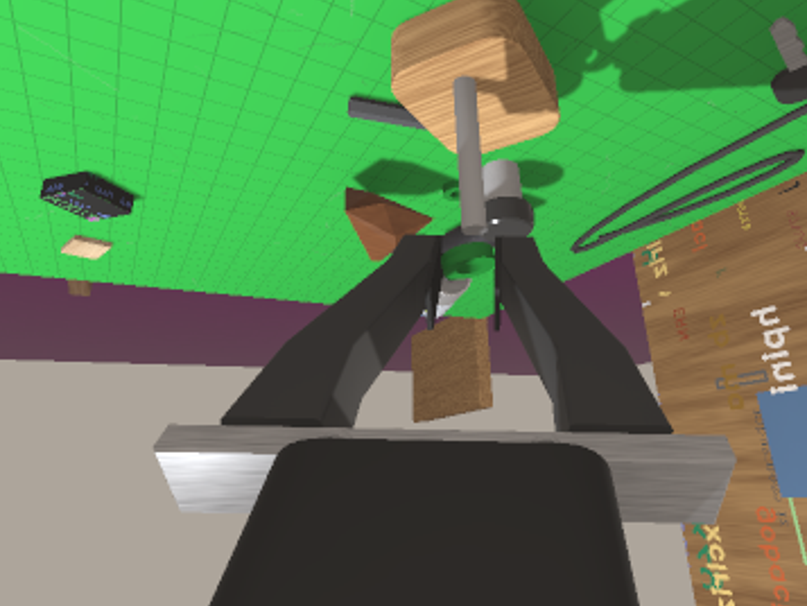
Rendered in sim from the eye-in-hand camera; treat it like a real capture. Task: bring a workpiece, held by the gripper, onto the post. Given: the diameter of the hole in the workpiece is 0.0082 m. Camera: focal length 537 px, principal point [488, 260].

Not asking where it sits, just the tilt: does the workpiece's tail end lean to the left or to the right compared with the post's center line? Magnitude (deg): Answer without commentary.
9.6° right
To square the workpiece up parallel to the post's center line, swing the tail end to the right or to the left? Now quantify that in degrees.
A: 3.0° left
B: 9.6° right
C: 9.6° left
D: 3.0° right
C
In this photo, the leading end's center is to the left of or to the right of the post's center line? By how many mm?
2.9 mm left
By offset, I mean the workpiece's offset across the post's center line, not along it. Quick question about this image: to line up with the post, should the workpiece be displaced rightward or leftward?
It should be displaced rightward.
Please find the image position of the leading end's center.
[466, 253]
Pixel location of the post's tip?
[474, 230]
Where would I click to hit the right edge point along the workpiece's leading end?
[492, 247]
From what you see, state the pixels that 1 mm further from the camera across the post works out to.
1.3
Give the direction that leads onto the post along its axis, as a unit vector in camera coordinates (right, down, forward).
[-0.07, -0.93, 0.35]
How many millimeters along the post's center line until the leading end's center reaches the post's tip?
7.4 mm
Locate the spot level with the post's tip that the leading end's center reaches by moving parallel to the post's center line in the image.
[465, 231]
